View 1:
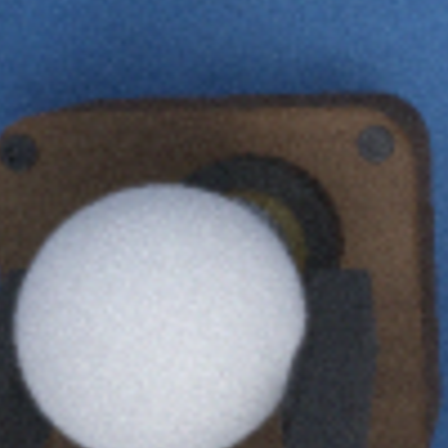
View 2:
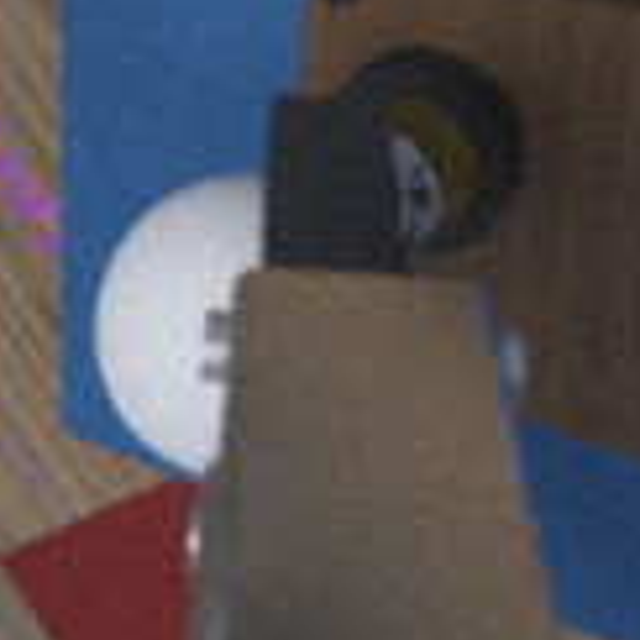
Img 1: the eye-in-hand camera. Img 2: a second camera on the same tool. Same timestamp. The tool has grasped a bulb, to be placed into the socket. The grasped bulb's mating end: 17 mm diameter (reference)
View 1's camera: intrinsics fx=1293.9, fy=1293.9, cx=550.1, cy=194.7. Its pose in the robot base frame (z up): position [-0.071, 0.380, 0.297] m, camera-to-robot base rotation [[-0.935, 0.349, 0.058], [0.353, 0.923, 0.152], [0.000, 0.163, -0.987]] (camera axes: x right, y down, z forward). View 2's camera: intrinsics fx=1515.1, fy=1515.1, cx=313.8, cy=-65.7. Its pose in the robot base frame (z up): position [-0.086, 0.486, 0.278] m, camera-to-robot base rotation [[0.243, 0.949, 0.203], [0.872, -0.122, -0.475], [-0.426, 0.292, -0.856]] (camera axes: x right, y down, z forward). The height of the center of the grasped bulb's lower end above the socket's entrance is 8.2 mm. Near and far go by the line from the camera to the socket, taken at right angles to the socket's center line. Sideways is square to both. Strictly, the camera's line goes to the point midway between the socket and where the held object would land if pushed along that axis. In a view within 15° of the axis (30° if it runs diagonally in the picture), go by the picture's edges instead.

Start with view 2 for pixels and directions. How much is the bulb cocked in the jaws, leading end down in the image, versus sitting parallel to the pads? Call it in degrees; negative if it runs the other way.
2
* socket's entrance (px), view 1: (244, 251)
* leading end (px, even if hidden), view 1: (231, 256)
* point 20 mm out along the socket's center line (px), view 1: (208, 282)
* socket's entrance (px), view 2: (410, 161)
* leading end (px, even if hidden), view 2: (379, 185)
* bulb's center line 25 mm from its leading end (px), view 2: (291, 276)
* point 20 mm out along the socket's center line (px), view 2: (347, 232)
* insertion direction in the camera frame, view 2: [0.43, -0.29, 0.86]
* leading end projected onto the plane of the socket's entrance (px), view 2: (403, 158)
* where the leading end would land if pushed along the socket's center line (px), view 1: (245, 244)
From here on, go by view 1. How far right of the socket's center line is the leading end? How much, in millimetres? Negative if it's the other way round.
0
